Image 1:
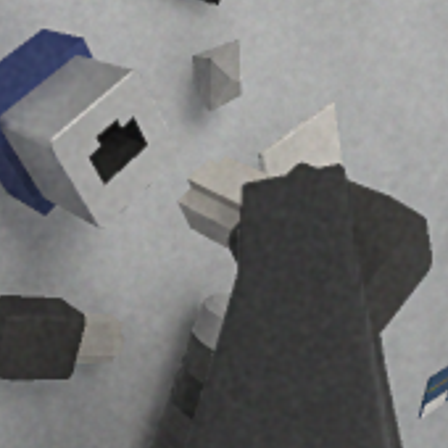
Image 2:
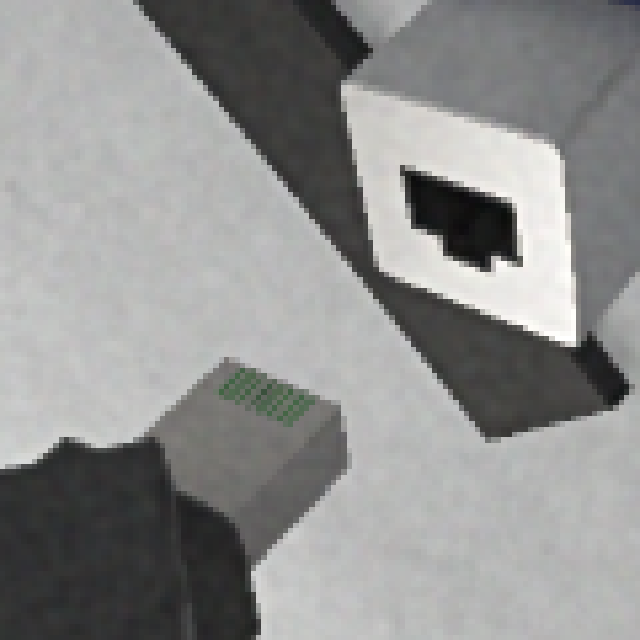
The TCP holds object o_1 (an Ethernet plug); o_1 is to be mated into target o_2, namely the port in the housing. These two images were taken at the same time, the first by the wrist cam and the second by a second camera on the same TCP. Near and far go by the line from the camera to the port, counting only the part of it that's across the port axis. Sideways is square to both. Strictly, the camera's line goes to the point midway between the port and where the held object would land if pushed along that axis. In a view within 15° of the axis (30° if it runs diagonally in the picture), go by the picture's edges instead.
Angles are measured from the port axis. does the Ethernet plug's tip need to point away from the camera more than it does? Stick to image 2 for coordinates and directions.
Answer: no

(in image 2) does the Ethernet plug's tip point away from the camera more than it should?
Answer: yes

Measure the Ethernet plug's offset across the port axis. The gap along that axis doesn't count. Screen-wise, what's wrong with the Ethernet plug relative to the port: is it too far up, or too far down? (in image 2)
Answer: It's too far down on the screen.
